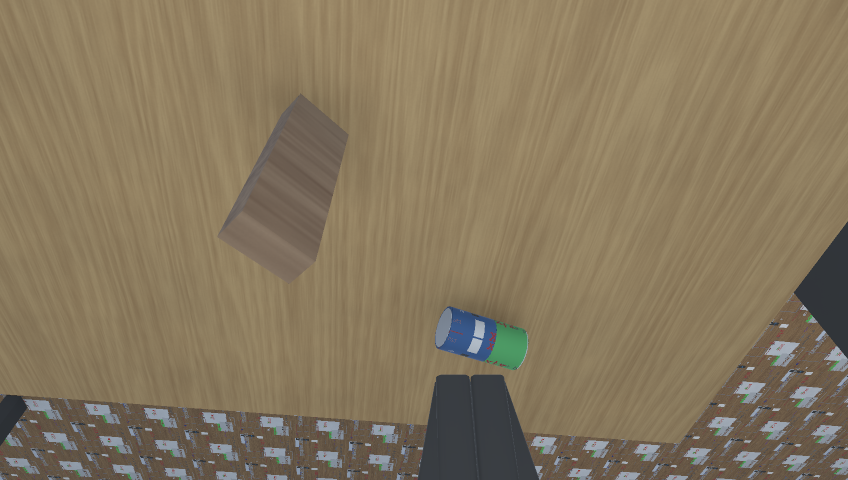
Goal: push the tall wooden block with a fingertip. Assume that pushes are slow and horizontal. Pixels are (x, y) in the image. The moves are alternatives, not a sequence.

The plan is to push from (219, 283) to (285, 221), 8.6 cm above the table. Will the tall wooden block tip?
Yes.

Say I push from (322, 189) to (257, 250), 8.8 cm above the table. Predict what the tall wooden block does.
It starts to tip over.
